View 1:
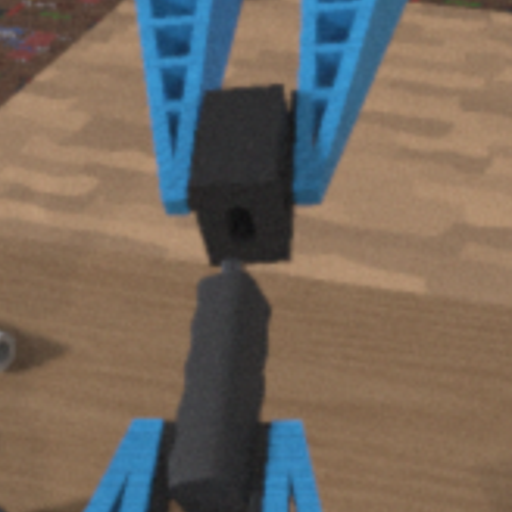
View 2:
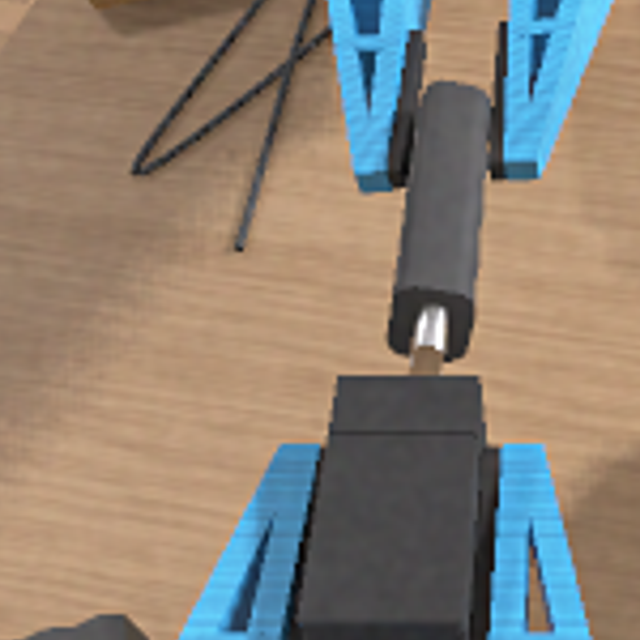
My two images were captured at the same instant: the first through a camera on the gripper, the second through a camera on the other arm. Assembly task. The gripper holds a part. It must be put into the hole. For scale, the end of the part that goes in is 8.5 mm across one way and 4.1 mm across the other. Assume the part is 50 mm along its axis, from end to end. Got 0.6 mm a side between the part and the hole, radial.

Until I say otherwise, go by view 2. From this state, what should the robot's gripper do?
Turn the part 13.3 deg clockwise, as seen from its back end. Move the part 0.16 cm towards the camera. Then push it straight in.
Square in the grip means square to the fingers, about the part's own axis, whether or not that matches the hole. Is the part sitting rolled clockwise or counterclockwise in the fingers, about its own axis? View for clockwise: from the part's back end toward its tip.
counterclockwise
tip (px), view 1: (238, 273)
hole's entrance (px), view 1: (240, 226)
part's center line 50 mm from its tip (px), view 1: (210, 501)
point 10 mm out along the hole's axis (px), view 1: (236, 261)
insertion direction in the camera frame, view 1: [0.00, -0.77, 0.64]
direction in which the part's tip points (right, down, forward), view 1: [0.00, -0.77, 0.64]
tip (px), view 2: (426, 365)
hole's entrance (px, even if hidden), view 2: (418, 430)
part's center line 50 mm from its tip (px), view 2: (453, 118)
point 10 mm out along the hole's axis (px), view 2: (425, 367)
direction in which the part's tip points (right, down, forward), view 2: [0.00, 0.78, -0.63]
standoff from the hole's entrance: 1.16 cm
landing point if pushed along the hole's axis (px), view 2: (418, 437)
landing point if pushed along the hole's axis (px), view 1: (243, 231)
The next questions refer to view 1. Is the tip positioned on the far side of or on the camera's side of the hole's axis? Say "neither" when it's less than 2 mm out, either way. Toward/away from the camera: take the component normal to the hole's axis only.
neither
